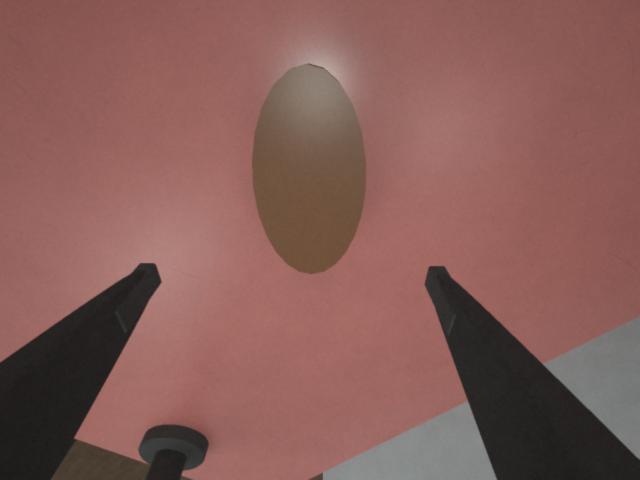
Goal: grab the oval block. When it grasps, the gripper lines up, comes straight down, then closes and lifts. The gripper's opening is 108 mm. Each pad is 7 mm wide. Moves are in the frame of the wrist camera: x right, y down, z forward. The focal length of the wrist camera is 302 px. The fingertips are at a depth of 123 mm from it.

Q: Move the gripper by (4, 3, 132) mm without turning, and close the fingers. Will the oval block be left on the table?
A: Yes
